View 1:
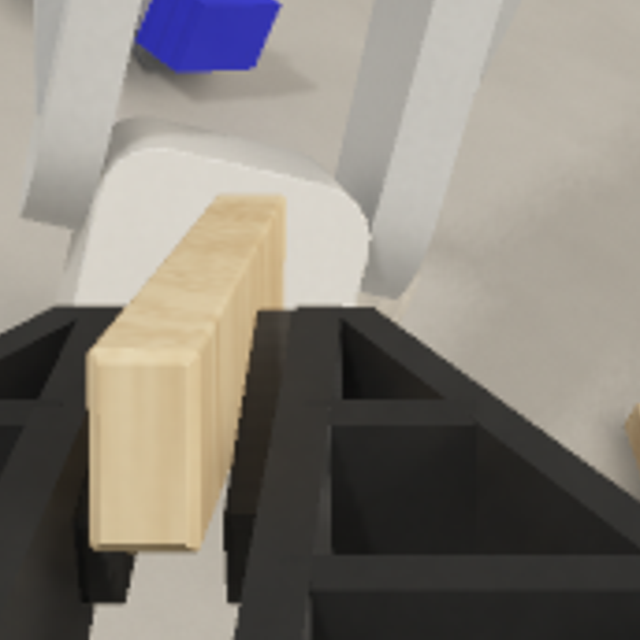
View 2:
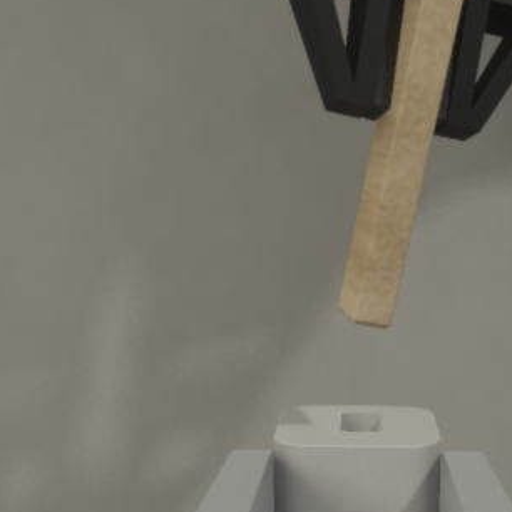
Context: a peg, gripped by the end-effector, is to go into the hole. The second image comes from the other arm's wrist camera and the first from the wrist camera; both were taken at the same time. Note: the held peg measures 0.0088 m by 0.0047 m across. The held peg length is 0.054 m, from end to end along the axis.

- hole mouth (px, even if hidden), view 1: [205, 314]
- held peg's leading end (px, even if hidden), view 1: [251, 257]
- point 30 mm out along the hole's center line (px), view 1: [250, 427]
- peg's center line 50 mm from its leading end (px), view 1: [156, 431]
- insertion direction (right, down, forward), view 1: [-0.20, -0.26, 0.94]
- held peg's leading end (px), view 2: [362, 319]
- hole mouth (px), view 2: [361, 422]
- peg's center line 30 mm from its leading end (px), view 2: [417, 67]
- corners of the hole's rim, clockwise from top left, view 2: [341, 413], [381, 413], [383, 431], [340, 431]
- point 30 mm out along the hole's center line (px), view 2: [363, 188]
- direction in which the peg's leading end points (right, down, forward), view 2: [-0.20, 0.96, 0.21]
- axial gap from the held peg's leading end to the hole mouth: 15 mm
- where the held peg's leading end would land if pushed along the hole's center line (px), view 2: [361, 437]
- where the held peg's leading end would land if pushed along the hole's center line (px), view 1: [229, 217]
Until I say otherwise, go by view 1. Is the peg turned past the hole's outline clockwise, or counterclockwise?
counterclockwise
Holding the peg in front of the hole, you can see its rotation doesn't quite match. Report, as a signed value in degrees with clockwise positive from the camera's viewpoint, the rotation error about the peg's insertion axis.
-13 degrees
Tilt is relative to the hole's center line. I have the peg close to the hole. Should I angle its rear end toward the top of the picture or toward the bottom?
Bottom
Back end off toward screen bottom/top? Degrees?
Toward screen top, 3°
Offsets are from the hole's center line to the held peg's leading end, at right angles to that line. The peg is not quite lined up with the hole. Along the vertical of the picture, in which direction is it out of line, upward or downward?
Upward
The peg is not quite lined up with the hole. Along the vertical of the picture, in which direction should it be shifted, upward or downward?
Downward
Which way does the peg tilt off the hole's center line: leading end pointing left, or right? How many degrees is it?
right, 11 degrees
